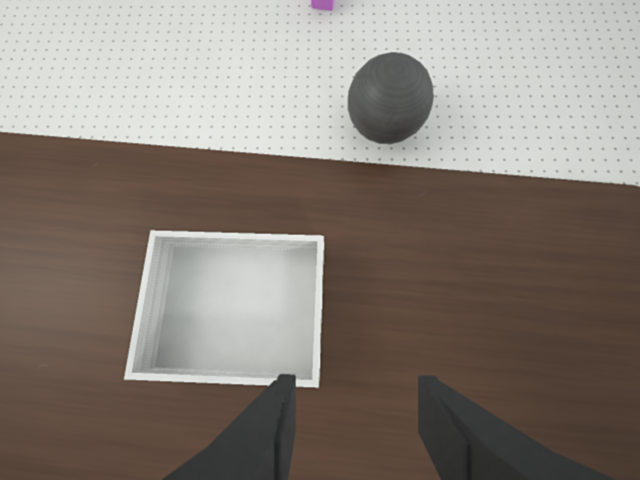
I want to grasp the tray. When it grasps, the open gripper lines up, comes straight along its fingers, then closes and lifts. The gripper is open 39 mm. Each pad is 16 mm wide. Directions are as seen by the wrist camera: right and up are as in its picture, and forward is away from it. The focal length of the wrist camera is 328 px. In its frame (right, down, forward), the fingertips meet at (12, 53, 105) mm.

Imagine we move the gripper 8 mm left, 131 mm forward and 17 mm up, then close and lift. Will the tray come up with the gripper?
Yes

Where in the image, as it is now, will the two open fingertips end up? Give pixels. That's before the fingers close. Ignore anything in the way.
(298, 289) and (352, 289)

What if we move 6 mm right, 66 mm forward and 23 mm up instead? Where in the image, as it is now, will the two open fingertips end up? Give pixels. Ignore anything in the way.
(315, 296) and (390, 297)

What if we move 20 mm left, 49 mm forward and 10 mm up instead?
(262, 330) and (344, 330)

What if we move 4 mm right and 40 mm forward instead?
(311, 358) and (399, 359)

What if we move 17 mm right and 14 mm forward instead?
(346, 384) and (454, 384)

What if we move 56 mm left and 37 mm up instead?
(122, 288) and (242, 289)

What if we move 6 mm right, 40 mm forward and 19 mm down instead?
(317, 401) and (405, 402)

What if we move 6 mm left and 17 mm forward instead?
(283, 380) and (387, 380)

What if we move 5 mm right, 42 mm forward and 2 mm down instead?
(313, 361) and (399, 362)
